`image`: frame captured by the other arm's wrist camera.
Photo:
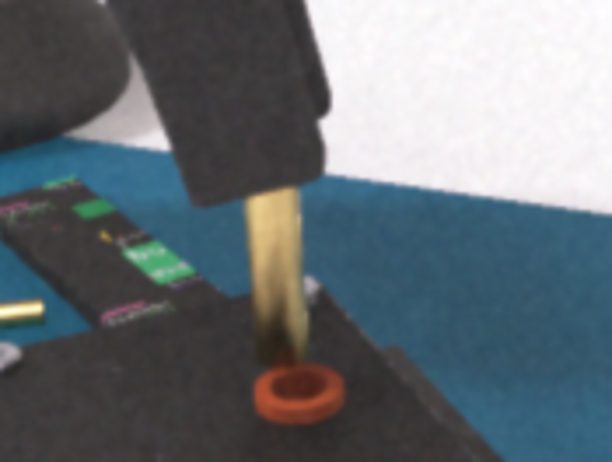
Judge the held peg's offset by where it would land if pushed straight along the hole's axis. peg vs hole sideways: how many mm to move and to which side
1.5 mm, right

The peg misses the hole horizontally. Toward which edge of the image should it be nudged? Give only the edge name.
right

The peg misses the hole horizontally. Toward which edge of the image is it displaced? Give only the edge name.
left

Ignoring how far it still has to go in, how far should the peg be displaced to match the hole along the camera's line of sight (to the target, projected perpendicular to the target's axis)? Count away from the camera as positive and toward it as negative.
-2.9 mm

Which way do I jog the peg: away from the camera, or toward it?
toward
